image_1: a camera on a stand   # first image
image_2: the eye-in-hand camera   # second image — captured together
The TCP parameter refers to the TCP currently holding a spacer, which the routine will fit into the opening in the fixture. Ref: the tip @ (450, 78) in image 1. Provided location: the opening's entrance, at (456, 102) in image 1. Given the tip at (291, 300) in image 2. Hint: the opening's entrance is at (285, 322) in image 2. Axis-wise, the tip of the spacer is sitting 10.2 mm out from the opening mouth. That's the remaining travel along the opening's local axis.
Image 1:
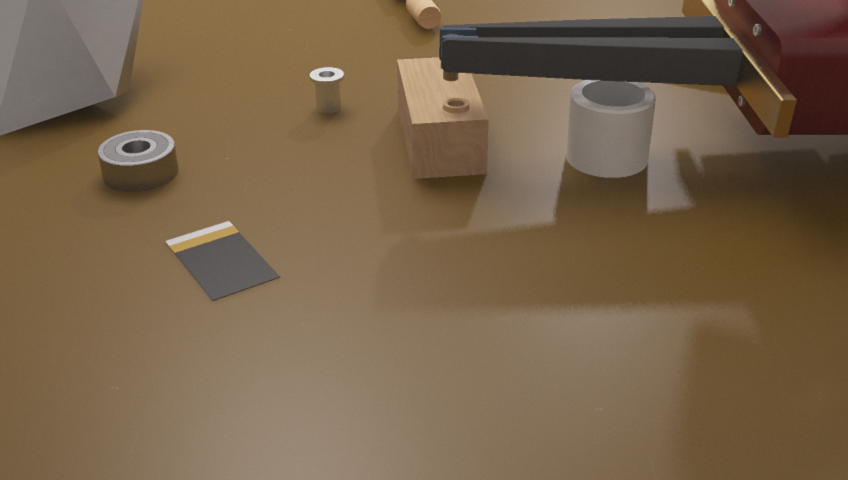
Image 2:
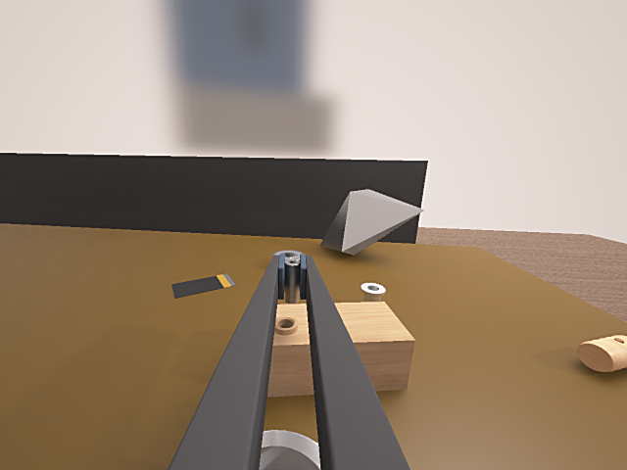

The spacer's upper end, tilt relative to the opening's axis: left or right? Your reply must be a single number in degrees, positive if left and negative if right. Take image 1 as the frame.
-2
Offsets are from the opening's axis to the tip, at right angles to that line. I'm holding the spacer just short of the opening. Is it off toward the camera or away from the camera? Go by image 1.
It's off away from the camera.
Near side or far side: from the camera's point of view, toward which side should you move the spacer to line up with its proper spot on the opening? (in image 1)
Near side
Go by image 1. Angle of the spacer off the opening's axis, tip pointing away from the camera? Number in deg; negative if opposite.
0
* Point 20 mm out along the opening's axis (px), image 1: (456, 59)
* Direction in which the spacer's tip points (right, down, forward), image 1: [-0.03, 0.84, 0.54]
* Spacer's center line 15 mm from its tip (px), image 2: (292, 270)
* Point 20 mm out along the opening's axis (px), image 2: (285, 282)
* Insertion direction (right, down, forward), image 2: [-0.02, 0.96, 0.27]
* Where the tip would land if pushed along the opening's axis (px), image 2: (291, 319)
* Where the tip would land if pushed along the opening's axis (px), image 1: (450, 99)
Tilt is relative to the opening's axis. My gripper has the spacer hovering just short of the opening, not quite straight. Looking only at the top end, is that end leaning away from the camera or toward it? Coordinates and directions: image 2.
Toward the camera.
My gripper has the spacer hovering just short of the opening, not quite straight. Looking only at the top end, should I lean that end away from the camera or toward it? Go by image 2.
Away from the camera.
